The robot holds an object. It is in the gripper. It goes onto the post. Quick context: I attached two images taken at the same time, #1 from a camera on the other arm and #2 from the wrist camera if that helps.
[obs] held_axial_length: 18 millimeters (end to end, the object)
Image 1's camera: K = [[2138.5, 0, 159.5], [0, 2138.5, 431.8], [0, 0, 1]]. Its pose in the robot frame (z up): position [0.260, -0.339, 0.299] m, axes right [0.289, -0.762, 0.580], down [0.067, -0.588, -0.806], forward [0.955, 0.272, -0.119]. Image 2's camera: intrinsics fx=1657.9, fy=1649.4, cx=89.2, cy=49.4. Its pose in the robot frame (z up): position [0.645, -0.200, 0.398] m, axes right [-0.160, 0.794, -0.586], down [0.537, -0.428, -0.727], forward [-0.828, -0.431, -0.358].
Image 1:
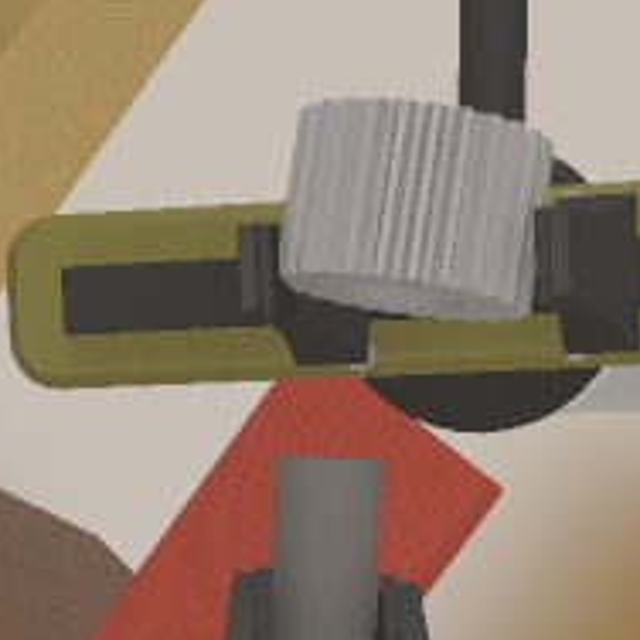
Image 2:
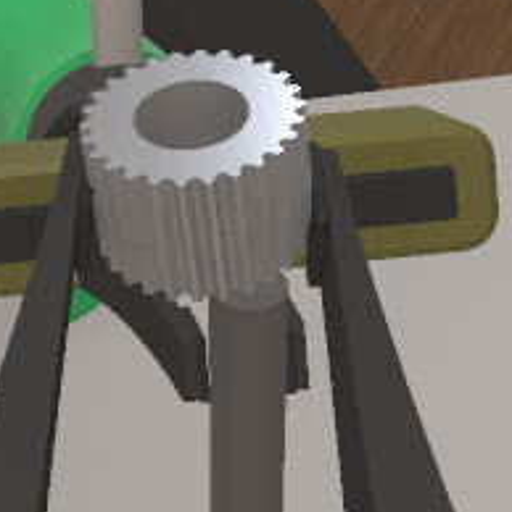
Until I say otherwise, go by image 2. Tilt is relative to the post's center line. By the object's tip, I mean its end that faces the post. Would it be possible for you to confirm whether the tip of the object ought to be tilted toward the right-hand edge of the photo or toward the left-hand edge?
It ought to be tilted toward the left-hand edge.
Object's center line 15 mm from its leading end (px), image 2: (193, 133)
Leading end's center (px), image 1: (400, 297)
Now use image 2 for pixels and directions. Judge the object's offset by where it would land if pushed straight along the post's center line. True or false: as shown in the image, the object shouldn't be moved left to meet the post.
True
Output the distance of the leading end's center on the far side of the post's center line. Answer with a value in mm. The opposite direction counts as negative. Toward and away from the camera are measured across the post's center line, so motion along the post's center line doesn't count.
-11
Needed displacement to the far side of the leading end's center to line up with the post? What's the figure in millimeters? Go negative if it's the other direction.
11
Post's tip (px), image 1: (328, 458)
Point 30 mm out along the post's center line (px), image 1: (341, 162)
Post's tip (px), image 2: (248, 285)
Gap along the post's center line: 17 mm
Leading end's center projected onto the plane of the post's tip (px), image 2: (207, 335)
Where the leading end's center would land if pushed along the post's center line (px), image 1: (393, 460)
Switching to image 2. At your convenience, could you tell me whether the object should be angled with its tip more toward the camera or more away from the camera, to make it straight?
Toward
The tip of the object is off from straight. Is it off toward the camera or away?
away
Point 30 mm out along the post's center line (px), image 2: (250, 97)
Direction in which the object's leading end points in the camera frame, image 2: [0.14, 0.82, 0.55]
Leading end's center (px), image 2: (206, 227)
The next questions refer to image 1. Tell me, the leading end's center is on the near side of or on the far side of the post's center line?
Far side
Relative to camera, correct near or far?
Near
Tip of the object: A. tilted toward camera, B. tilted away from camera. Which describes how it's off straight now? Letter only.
A
